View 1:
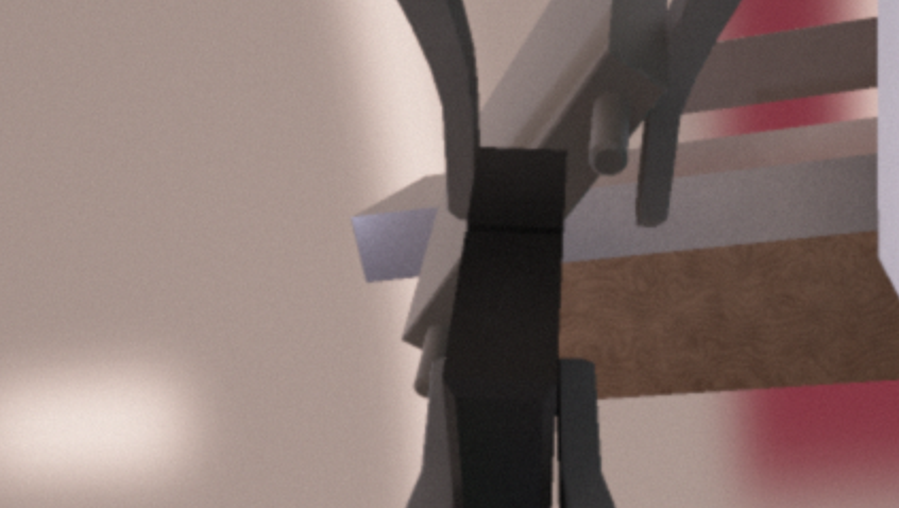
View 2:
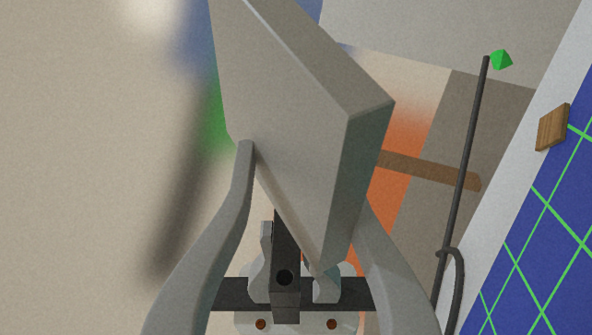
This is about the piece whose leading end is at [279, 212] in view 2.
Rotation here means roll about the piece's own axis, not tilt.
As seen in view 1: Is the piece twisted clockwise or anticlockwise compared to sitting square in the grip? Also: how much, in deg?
clockwise, 31.0°
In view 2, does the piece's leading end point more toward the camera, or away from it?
away
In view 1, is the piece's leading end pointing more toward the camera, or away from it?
toward
